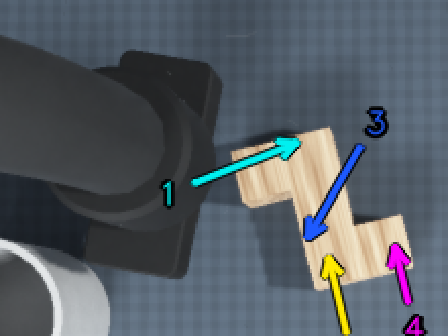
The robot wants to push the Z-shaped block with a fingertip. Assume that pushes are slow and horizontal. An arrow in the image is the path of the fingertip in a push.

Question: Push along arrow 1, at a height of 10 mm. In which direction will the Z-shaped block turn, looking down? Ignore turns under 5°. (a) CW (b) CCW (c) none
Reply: a

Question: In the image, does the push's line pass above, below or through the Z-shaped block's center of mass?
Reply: Above it

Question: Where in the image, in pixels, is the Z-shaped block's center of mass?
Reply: [324, 211]
